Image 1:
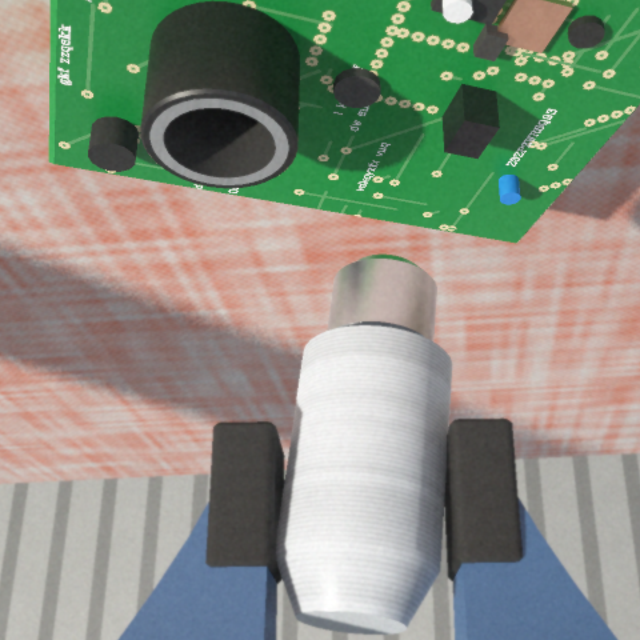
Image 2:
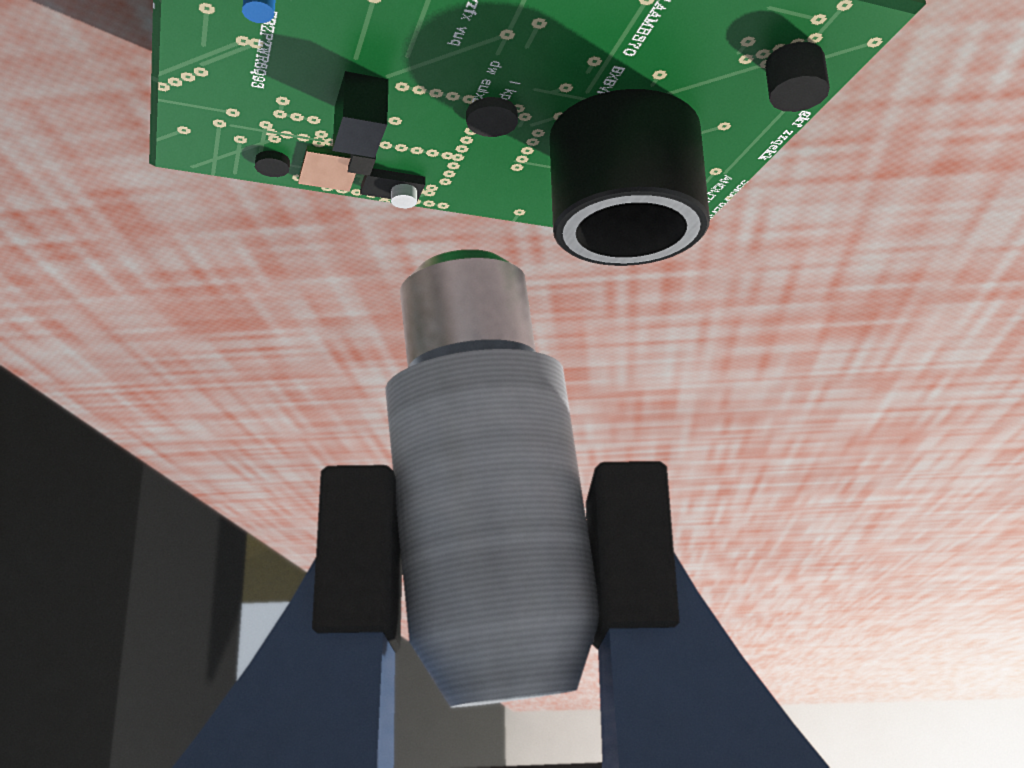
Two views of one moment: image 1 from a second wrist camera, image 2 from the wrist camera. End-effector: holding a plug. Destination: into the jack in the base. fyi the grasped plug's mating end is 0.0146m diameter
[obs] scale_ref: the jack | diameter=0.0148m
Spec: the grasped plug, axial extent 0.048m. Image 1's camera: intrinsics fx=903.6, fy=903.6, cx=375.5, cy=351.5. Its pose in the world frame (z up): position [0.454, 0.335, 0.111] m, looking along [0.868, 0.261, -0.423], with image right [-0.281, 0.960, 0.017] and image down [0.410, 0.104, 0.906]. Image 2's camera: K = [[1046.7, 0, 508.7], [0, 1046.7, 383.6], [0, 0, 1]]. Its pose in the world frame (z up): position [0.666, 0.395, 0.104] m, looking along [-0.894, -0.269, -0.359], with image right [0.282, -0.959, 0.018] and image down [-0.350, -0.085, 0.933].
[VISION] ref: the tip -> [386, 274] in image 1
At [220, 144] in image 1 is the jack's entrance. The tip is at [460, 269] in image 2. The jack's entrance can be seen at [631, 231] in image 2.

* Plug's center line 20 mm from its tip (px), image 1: [373, 402]
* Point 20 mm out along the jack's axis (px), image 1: [211, 274]
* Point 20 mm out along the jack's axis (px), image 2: [640, 370]
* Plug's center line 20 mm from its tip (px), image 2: [481, 433]
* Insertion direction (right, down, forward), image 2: [-0.02, -0.93, 0.36]
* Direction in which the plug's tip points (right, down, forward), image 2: [-0.13, -0.94, 0.32]
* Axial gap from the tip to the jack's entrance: 12.4 mm
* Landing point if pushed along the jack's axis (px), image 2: [460, 177]
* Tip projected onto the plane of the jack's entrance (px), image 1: [384, 201]
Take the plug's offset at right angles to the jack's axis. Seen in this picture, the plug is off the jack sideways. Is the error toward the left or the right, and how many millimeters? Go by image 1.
Toward the right, 23.2 mm
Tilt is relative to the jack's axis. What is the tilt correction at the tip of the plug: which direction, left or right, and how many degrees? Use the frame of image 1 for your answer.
Left, 6°
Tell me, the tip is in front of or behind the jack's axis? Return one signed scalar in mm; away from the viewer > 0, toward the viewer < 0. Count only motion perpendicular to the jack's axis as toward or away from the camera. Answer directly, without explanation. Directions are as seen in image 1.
11.9
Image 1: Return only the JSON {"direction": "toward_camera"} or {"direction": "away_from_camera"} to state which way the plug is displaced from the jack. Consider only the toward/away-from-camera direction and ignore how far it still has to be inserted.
{"direction": "away_from_camera"}
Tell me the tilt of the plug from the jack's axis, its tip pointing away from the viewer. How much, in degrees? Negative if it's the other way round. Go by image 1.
2
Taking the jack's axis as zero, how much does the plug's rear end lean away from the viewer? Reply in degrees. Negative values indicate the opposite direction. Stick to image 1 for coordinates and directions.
-2
